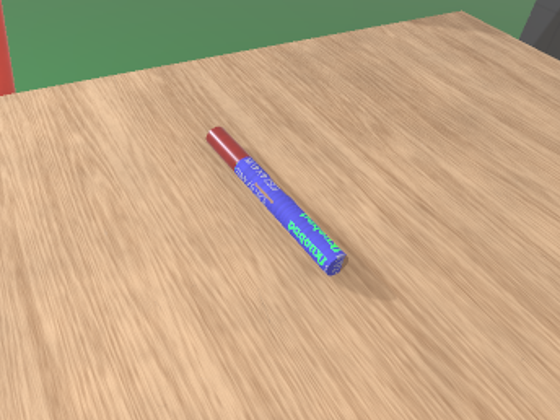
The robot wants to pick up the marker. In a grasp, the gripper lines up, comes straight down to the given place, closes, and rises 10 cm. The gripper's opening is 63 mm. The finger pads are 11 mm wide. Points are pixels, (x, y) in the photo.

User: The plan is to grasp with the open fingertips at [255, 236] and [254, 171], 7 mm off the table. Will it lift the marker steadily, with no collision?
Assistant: No.
